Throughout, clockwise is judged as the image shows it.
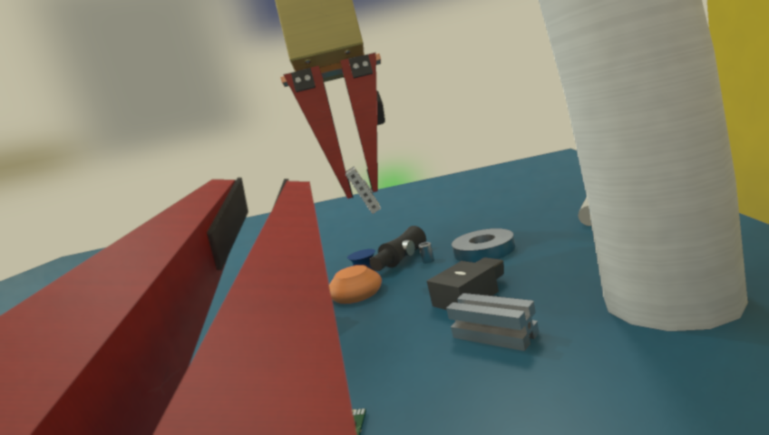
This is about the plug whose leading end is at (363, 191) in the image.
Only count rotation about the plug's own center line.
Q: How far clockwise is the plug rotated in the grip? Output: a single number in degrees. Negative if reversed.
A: -20
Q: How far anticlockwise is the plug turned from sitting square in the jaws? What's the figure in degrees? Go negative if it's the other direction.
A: 20
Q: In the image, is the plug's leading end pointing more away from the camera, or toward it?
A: toward
